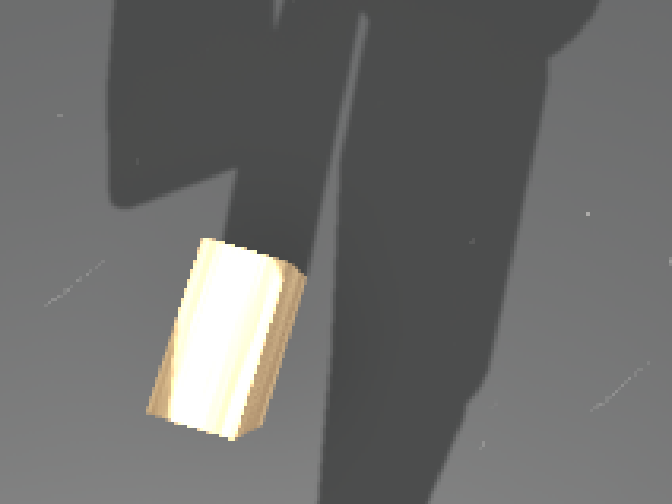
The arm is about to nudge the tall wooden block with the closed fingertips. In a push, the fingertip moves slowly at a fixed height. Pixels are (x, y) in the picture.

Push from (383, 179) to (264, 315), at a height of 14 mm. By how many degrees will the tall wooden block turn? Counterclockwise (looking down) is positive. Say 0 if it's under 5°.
0
